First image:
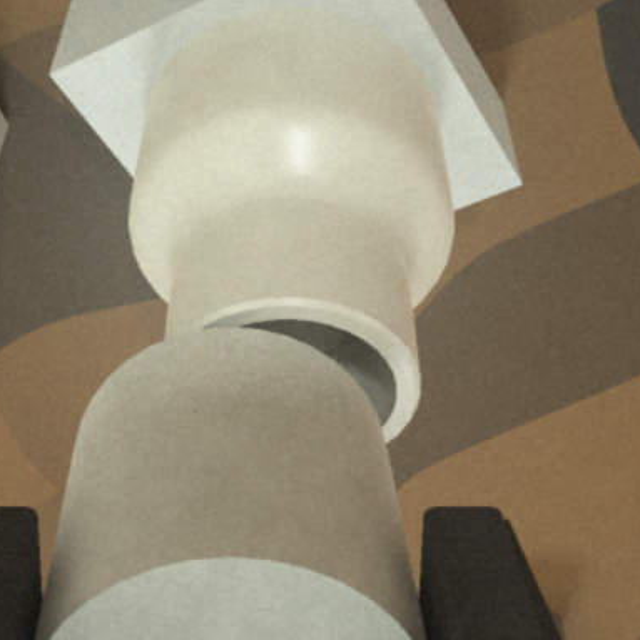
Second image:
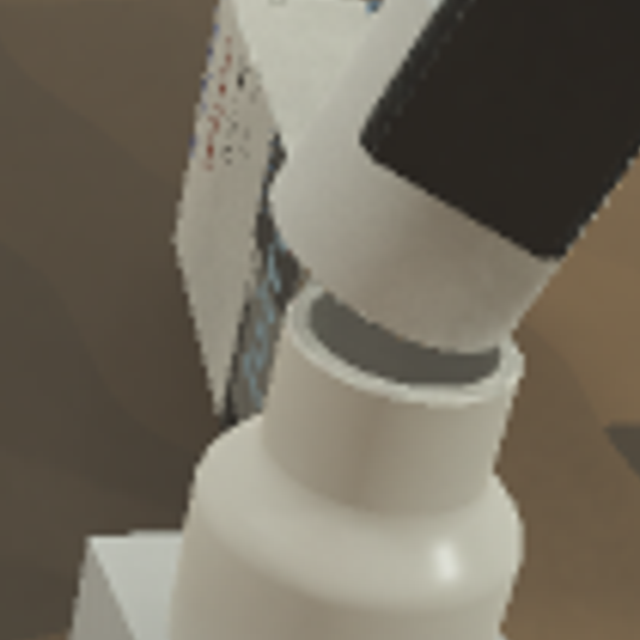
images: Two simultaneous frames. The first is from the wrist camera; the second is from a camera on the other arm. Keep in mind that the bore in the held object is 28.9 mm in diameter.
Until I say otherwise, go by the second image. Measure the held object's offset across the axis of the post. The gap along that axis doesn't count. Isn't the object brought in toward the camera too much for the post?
No
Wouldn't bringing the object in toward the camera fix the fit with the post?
Yes
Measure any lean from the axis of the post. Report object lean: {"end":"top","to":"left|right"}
{"end":"top","to":"right"}
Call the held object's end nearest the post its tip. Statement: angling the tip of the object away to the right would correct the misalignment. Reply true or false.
true
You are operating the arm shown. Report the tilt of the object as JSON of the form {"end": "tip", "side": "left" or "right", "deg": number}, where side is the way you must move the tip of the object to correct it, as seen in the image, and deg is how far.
{"end": "tip", "side": "right", "deg": 18}
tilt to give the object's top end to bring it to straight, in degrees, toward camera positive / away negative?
-3°
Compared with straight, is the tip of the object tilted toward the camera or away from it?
The tip is tilted 3° away from the camera.
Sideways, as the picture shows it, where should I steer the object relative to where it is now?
Further right
